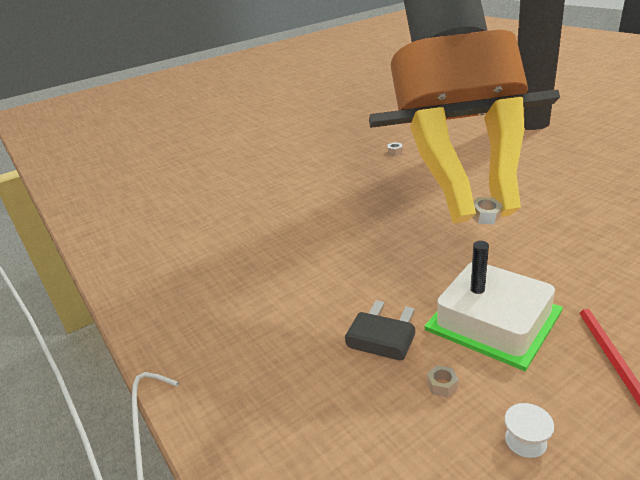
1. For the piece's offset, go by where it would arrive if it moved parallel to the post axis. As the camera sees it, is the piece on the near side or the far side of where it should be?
the near side
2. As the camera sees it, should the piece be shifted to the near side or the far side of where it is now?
the far side
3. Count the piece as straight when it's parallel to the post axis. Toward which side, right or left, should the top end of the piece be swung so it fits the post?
left
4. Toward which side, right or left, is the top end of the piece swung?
right
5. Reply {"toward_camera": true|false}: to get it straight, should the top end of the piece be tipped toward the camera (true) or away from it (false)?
{"toward_camera": false}
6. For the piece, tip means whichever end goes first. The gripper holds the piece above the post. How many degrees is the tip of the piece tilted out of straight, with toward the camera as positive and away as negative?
-5°
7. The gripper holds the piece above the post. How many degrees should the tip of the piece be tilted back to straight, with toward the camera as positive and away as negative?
+5°
